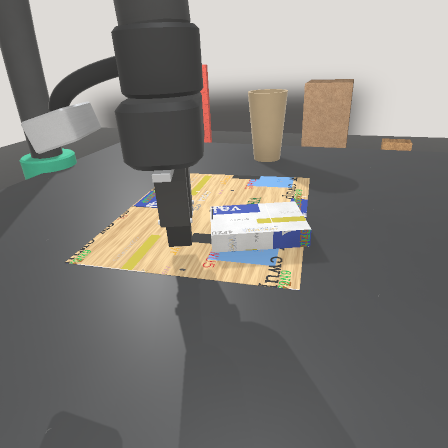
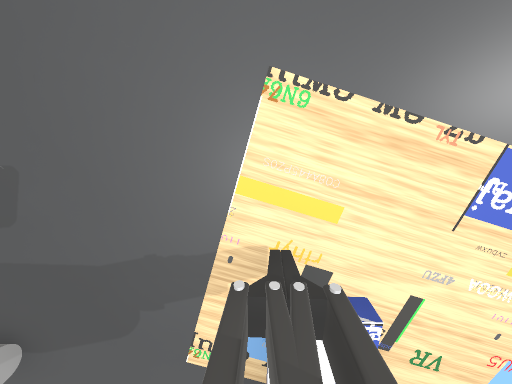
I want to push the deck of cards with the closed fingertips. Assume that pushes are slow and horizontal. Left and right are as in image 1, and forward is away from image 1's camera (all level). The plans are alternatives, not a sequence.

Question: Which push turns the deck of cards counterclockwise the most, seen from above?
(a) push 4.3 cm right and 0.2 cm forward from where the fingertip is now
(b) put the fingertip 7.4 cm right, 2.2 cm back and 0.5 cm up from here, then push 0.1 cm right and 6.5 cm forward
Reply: (a)

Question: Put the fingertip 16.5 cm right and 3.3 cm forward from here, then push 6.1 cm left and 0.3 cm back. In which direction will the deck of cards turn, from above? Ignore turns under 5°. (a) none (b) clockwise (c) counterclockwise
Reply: a

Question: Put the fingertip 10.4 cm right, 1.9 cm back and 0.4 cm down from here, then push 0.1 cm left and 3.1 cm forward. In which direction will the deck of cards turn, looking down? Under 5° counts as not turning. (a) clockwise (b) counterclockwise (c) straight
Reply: b

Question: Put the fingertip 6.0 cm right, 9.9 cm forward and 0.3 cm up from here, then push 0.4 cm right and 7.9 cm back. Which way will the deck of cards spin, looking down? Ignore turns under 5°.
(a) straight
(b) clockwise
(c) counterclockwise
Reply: c

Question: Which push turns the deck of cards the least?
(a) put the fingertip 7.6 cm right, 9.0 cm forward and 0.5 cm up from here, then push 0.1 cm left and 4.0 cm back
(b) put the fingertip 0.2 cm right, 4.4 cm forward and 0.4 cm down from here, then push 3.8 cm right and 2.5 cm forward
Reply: (a)

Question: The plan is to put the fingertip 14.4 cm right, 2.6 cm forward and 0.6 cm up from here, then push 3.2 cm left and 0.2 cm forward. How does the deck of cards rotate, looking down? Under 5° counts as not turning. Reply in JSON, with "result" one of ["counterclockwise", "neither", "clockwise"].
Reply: {"result": "neither"}
